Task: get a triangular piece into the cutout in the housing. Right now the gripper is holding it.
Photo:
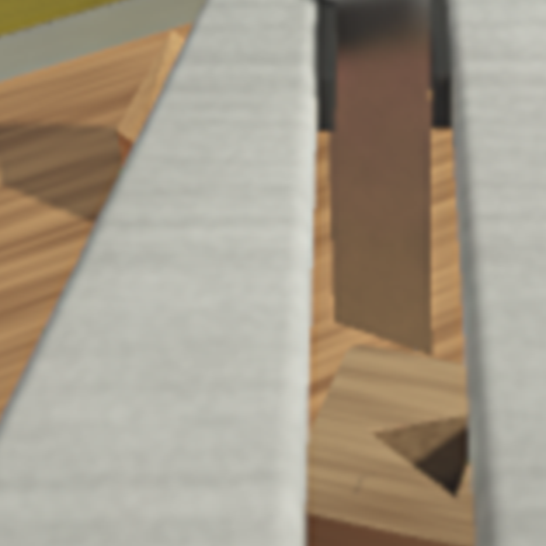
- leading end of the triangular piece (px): (398, 320)
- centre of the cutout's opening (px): (437, 445)
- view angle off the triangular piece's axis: 51°
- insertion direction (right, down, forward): [0.00, 0.88, 0.48]
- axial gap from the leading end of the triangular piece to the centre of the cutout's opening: 10.0 mm
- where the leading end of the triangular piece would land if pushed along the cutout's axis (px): (399, 424)
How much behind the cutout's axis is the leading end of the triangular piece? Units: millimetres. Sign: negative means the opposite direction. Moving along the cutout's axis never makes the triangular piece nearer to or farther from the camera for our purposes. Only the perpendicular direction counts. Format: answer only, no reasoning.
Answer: 2.2
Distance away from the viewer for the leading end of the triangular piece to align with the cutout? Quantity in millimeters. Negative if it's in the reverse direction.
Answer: -2.2
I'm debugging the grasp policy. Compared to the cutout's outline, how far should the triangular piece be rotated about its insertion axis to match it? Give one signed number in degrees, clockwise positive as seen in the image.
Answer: 17°
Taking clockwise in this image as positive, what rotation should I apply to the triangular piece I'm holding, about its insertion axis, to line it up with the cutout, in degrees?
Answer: +17°
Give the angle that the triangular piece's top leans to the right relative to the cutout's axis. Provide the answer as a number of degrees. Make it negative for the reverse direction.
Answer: 0
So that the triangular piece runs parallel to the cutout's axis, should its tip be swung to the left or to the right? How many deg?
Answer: 0°
